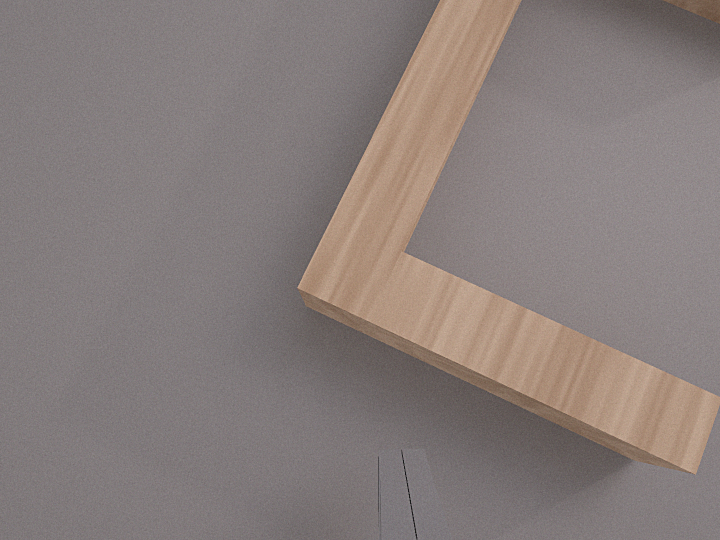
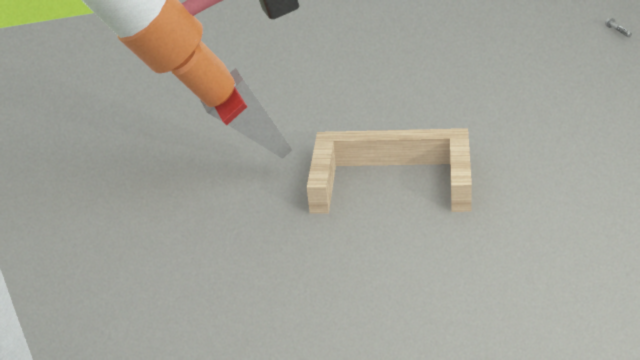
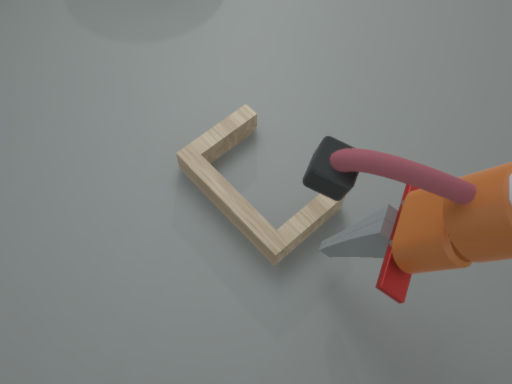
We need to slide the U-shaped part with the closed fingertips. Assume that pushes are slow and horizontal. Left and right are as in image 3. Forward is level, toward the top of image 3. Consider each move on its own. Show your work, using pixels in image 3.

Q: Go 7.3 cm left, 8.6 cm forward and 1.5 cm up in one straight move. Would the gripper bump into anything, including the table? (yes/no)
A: Path of the gripper's tip: [324, 249] to [243, 158]
Height above the table: 2.9 cm to 4.5 cm
Nothing is in the way.
Answer: no

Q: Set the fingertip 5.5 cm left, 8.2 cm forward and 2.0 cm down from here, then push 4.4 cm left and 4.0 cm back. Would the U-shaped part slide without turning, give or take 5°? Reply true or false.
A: Center of mass: [248, 188]
Path: [261, 180] to [216, 215]
Looking along the push, its line passes 0.1 cm right of the center of mass.
That leaves almost no lever to turn it.
Answer: true

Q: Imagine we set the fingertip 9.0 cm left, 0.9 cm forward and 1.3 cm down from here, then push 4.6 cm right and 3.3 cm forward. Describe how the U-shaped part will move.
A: Center of mass: [248, 188]
Path: [224, 244] to [273, 212]
Looking along the push, its line passes 3.5 cm right of the center of mass.
Pushing on the right turns it counterclockwise.
Answer: It slides, and turns counterclockwise by about 20° (seen from above).
